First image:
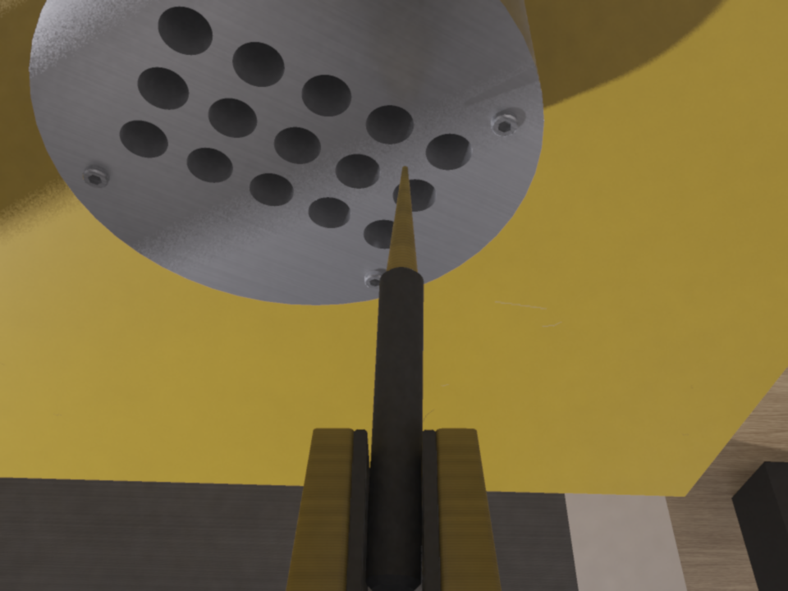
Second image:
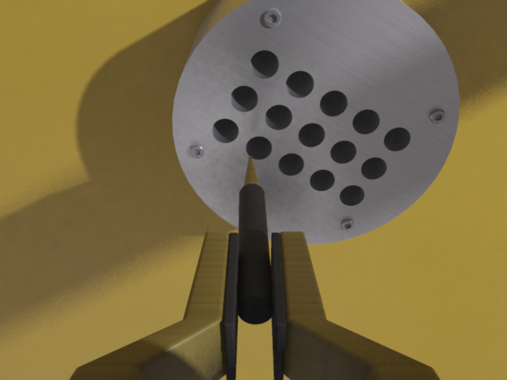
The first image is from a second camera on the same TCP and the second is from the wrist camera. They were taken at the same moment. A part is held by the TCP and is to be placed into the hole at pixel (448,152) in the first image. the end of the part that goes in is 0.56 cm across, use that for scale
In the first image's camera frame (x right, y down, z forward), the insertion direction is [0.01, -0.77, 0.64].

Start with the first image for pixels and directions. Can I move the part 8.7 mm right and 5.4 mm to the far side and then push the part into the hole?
Not yet. Swing the part's tail end 4° to the near side, pivoting on its tip. Then make that move, and push it straight in.
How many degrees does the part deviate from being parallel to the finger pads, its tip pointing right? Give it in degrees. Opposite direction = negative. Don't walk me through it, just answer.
1
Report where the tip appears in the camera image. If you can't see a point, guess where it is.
(405, 168)
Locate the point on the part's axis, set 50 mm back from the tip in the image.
(398, 401)
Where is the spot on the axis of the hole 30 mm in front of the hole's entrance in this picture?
(455, 260)
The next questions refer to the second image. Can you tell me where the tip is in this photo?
(250, 157)
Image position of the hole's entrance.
(225, 131)
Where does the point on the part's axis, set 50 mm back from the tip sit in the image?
(253, 238)
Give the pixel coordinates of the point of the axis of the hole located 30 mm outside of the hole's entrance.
(220, 173)
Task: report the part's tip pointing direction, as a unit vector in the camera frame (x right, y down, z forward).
[-0.02, -0.47, 0.88]
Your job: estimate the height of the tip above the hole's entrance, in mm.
10.6 mm
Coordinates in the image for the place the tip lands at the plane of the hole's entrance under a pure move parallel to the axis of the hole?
(250, 143)
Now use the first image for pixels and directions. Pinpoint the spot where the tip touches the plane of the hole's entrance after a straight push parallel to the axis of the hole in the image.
(405, 132)
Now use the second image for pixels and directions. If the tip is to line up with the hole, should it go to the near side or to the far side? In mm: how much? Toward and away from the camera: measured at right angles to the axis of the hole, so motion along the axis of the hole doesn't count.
near side, 4.2 mm
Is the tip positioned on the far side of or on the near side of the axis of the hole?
far side
